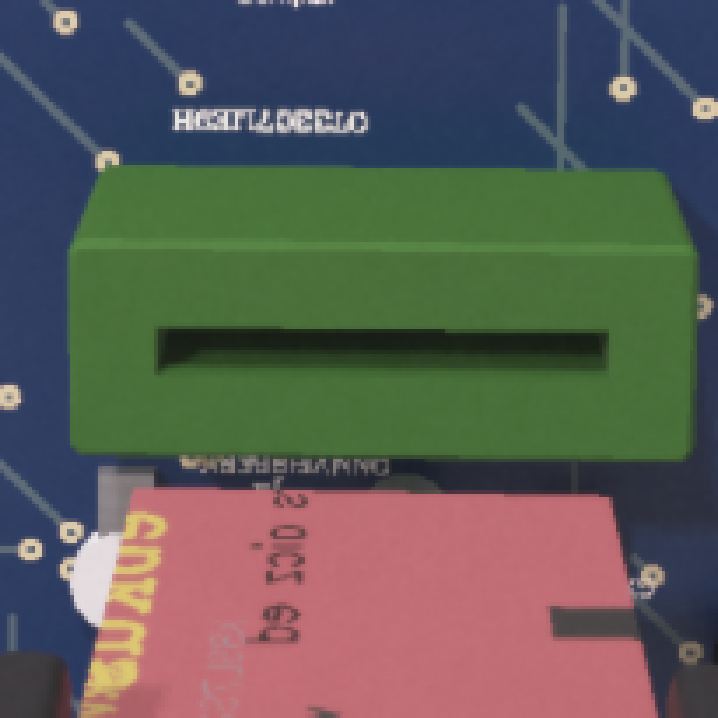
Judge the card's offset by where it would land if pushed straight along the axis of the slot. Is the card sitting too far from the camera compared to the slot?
Yes
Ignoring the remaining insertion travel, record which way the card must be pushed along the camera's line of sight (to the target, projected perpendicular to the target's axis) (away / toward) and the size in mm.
Toward, 4.4 mm
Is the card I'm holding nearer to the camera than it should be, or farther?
It's farther than it should be.
